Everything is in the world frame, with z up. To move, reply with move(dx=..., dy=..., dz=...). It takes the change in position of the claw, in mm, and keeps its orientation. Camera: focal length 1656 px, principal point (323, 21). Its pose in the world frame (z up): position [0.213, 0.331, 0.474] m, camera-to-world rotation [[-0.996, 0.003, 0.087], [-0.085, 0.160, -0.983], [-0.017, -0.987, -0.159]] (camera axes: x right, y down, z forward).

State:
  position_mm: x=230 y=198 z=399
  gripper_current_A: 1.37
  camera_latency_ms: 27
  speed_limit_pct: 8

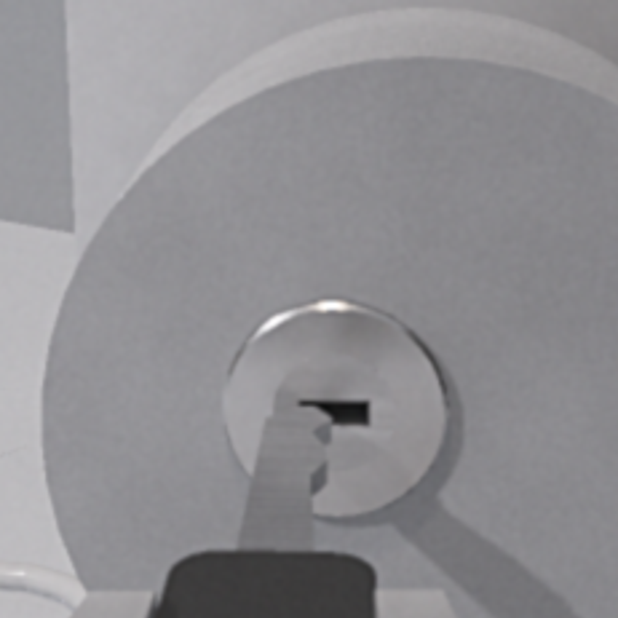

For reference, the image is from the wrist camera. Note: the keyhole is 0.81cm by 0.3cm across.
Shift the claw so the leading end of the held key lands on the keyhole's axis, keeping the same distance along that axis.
move(dx=-3, dy=0, dz=0)
